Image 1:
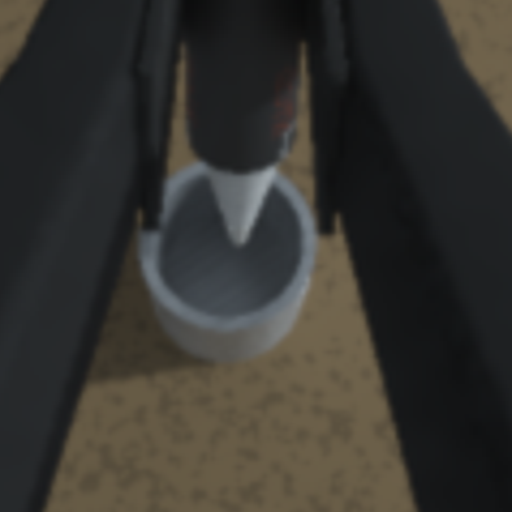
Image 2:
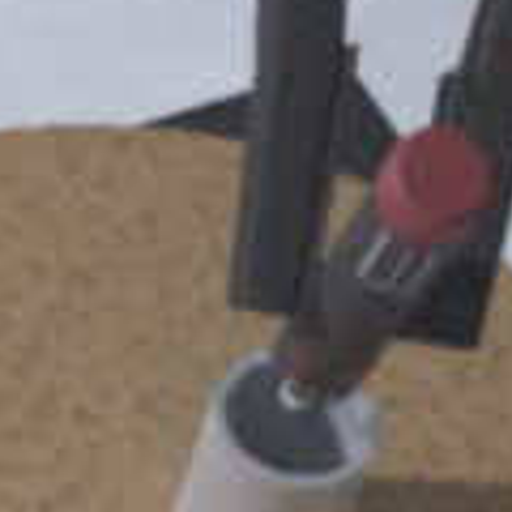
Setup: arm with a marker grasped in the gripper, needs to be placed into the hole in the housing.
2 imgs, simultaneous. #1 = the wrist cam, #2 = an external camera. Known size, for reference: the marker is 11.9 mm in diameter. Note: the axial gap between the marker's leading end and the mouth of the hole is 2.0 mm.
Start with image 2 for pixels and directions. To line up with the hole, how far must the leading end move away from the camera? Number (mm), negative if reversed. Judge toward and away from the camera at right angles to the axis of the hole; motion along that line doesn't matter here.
-0.2
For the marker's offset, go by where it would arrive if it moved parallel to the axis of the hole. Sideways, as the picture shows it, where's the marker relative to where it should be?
Too far left
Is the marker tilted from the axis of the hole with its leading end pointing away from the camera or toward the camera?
Away
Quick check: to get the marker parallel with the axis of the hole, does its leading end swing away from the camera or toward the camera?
Toward
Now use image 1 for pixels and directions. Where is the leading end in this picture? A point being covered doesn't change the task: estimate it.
[238, 241]
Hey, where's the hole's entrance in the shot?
[227, 241]
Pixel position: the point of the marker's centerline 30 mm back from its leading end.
[242, 70]
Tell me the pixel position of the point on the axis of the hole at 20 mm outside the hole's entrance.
[228, 197]
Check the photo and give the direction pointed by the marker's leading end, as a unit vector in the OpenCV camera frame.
[-0.04, 0.71, 0.71]
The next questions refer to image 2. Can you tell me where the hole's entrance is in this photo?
[295, 417]
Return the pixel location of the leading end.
[289, 403]
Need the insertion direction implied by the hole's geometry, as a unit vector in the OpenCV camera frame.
[-0.25, 0.66, 0.70]
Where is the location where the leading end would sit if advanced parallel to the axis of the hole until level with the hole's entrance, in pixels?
[286, 412]
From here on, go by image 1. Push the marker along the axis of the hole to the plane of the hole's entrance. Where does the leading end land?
[238, 245]
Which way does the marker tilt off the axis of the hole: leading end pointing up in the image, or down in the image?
Down
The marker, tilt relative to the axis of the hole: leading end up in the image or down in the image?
Down
